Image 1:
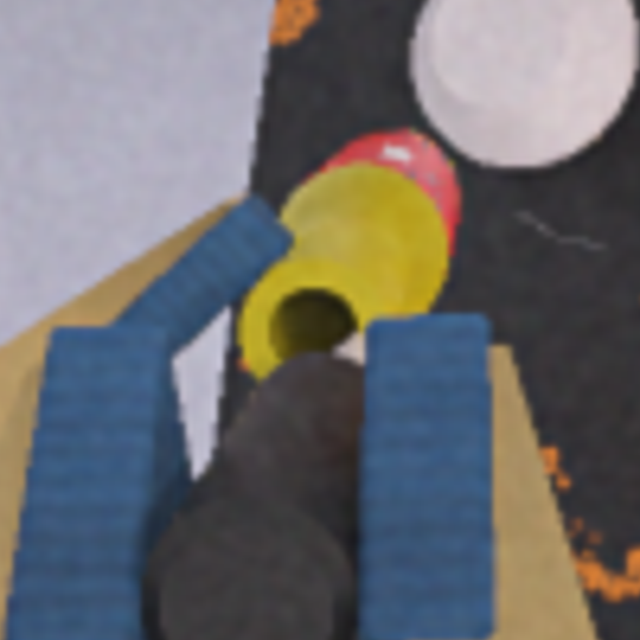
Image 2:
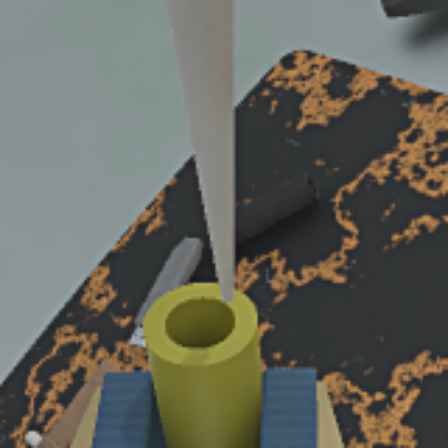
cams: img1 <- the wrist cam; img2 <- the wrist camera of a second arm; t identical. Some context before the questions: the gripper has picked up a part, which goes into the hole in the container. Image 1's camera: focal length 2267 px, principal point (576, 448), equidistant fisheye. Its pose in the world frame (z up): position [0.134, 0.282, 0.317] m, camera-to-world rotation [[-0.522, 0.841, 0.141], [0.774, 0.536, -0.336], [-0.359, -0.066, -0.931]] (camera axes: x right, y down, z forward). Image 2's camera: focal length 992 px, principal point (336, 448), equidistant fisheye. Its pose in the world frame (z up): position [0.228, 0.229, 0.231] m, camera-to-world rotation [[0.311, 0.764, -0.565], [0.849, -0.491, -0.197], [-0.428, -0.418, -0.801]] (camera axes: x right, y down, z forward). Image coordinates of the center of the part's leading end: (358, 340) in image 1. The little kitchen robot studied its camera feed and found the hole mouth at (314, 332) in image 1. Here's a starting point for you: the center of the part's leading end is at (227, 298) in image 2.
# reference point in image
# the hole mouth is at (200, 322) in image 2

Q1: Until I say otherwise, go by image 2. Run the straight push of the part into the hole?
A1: No. Move the part 3 mm left and 2 mm towards the camera. Then guide it straight in.
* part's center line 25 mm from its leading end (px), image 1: (335, 395)
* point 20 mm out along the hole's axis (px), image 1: (290, 373)
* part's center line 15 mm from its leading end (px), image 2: (216, 177)
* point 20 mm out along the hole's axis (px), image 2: (178, 157)
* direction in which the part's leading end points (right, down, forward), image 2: [-0.01, 0.60, 0.80]
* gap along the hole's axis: 1 mm
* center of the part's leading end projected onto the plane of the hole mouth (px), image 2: (228, 305)
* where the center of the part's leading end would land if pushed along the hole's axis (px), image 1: (359, 339)
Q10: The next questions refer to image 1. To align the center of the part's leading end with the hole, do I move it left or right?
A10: left
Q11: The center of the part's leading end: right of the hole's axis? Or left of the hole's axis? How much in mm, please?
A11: 3 mm right
